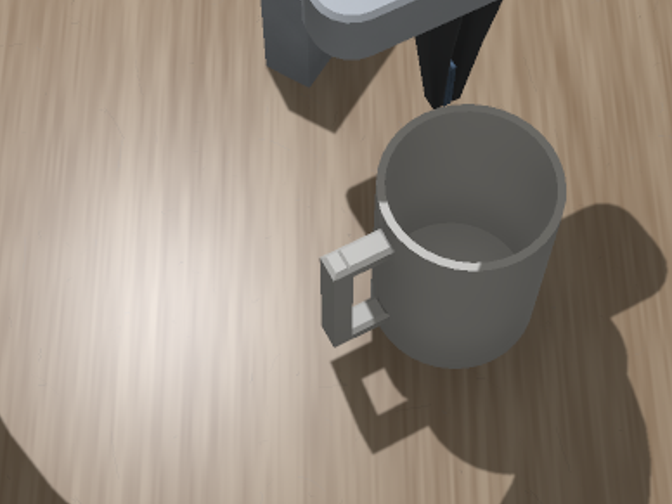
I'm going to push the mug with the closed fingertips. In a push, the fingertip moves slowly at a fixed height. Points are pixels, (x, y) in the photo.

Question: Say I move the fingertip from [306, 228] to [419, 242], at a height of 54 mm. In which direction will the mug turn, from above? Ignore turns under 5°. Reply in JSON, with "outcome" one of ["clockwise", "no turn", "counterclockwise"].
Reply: {"outcome": "no turn"}
